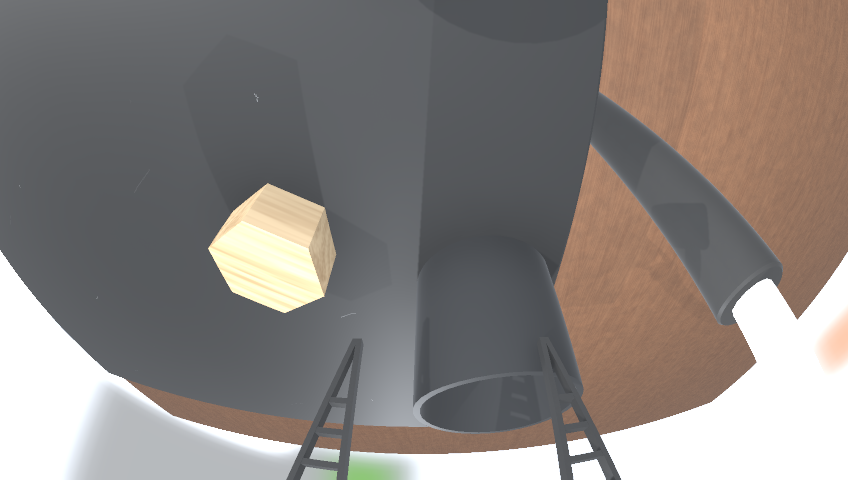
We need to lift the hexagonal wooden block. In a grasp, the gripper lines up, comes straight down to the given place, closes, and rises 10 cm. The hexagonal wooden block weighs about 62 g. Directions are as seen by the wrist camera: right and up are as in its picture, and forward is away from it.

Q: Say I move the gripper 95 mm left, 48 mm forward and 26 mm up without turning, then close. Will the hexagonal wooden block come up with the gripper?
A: Yes

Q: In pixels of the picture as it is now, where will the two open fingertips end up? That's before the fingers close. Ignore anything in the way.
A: (227, 266) and (339, 269)

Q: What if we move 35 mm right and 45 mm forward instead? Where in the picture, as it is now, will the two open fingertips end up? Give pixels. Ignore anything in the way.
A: (442, 317) and (569, 313)

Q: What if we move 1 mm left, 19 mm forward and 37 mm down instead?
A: (371, 400) and (518, 398)
